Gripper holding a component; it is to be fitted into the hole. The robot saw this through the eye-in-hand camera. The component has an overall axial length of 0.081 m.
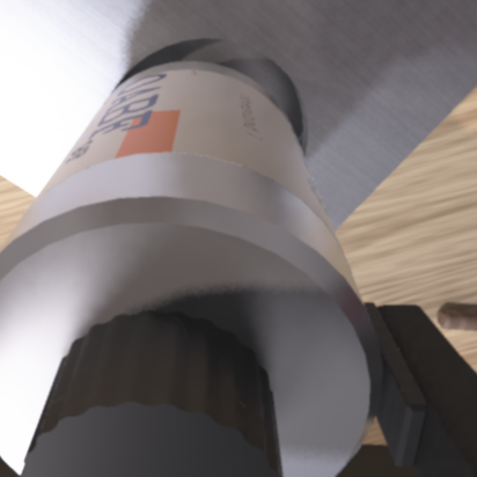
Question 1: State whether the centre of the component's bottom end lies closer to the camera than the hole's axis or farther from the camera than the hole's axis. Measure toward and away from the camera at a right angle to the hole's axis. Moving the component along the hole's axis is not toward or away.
farther
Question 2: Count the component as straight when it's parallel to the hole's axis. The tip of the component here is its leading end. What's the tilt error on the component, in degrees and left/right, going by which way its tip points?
8° right
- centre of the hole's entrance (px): [204, 143]
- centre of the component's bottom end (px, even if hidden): [191, 163]
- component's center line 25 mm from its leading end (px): [185, 213]
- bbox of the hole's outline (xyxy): [99, 38, 307, 234]
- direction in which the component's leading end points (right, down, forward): [0.06, -0.34, 0.94]
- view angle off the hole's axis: 22°
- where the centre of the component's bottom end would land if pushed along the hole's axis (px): [188, 151]
